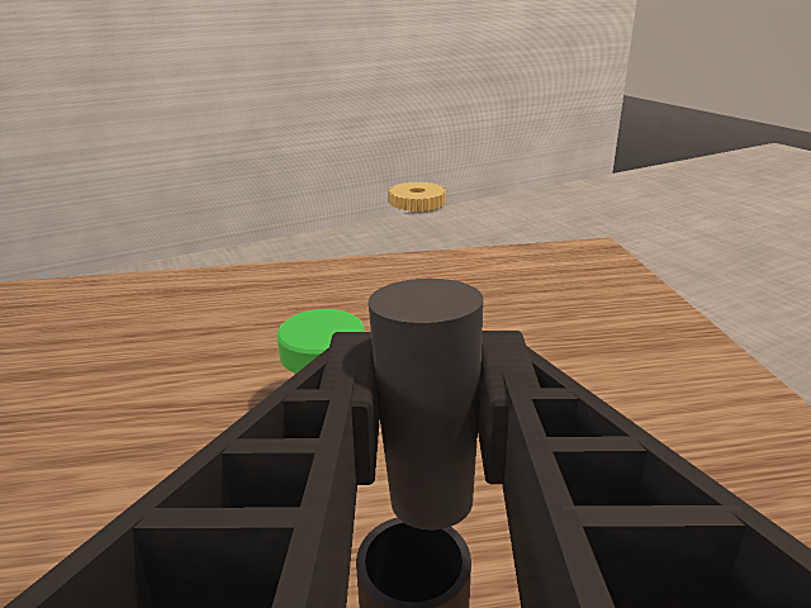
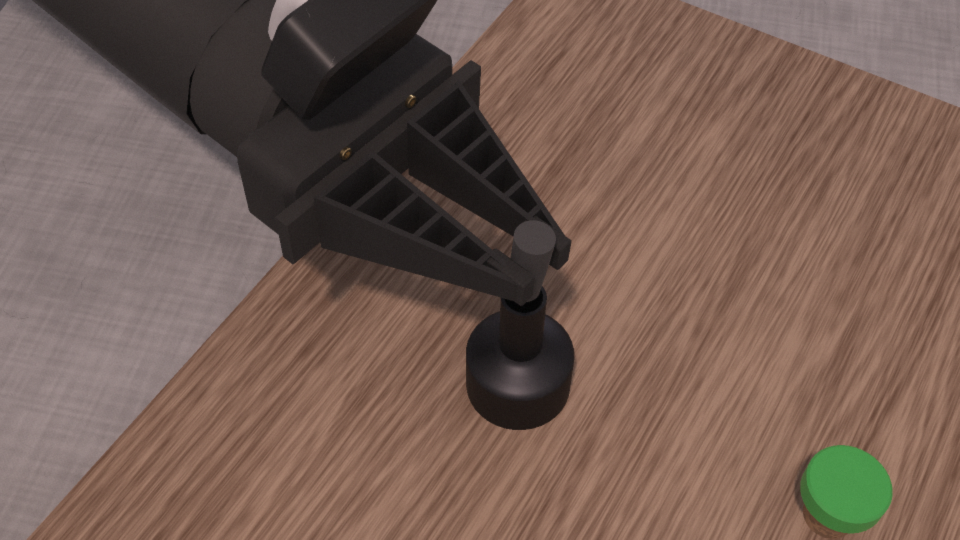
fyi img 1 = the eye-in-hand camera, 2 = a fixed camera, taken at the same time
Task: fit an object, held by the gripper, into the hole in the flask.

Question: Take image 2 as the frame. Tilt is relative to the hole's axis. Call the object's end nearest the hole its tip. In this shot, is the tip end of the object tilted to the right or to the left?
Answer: It's tilted to the left.

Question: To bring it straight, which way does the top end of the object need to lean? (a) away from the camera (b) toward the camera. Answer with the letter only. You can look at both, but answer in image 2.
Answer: a

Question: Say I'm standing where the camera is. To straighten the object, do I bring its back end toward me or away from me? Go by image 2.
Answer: Away

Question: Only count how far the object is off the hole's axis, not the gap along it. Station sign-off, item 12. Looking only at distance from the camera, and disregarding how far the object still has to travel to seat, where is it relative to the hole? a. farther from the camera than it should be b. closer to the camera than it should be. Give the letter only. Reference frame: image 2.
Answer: b

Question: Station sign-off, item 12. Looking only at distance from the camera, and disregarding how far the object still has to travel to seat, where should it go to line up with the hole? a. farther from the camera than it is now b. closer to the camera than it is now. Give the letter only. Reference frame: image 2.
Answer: a
